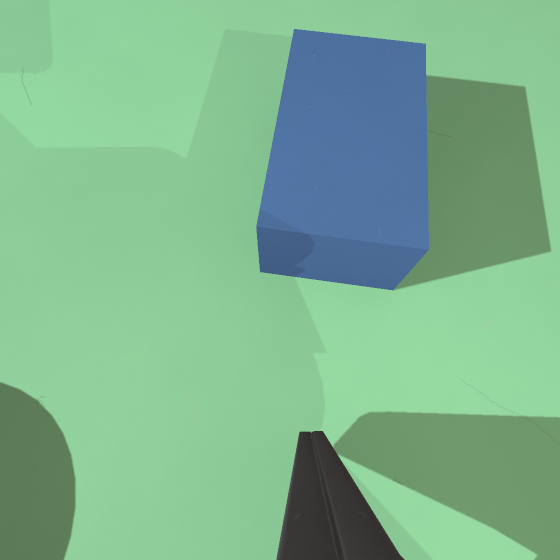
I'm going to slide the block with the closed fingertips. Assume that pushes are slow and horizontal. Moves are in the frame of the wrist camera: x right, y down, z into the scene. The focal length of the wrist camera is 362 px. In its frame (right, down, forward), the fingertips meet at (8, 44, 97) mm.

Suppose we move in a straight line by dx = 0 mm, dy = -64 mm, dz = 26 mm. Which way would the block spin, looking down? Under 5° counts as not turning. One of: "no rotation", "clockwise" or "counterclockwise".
clockwise

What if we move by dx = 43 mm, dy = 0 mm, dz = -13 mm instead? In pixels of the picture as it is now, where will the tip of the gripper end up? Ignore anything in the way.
(503, 470)

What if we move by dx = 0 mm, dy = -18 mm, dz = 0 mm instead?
(310, 377)

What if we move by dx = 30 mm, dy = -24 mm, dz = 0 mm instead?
(423, 354)
